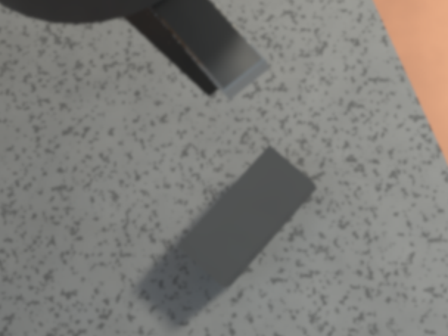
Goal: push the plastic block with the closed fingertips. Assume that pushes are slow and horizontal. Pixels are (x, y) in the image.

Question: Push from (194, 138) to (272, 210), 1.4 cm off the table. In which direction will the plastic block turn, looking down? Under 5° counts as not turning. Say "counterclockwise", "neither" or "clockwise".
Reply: clockwise
